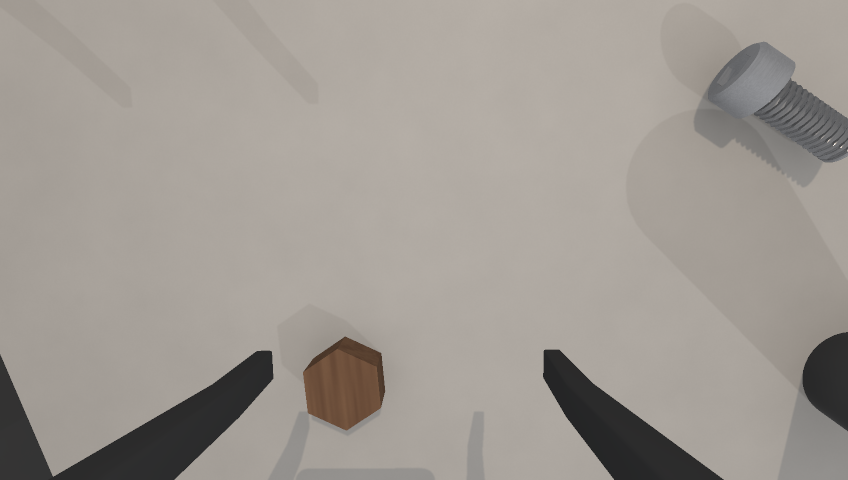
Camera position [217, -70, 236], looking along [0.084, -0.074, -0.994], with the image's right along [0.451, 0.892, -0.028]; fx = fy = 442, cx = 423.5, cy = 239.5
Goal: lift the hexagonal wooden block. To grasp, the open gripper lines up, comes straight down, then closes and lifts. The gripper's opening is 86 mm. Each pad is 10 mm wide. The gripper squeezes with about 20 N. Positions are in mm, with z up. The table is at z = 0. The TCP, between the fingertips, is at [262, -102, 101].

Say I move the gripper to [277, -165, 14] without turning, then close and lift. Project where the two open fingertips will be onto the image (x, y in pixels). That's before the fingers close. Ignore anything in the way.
[245, 376] and [407, 375]

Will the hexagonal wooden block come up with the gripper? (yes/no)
yes

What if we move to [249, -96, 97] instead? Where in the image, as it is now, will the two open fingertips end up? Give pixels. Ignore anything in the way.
[275, 316] and [541, 315]

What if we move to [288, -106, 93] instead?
[307, 425] and [559, 426]

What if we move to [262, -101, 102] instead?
[274, 365] and [546, 364]

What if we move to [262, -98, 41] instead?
[329, 309] and [519, 308]

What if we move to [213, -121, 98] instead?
[152, 253] and [420, 251]

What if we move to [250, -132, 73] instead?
[218, 344] and [440, 342]

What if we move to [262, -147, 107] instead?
[143, 432] and [416, 432]

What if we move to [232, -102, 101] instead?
[227, 283] and [501, 280]
